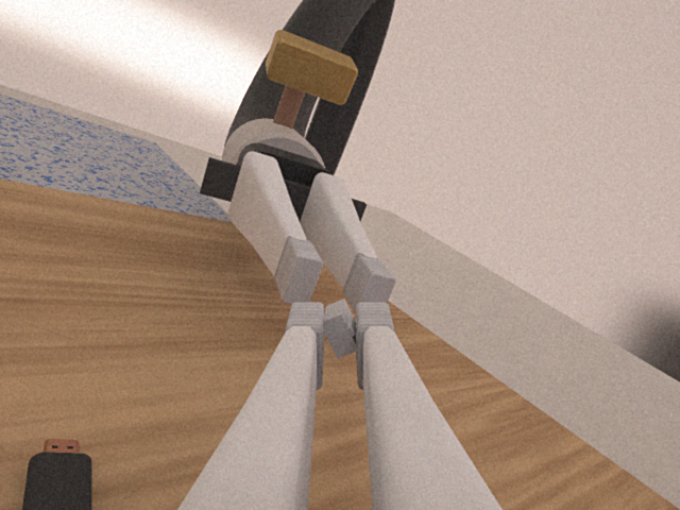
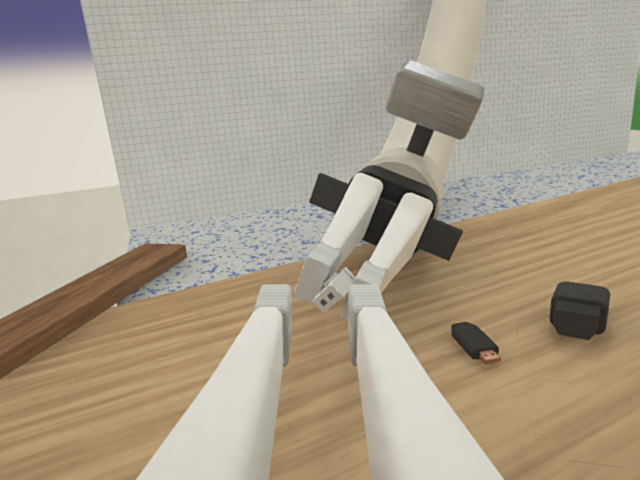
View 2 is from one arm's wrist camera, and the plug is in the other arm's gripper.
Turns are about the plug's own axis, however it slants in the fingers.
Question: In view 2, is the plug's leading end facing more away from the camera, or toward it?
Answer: Toward

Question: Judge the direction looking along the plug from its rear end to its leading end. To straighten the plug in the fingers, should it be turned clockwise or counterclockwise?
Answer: Clockwise
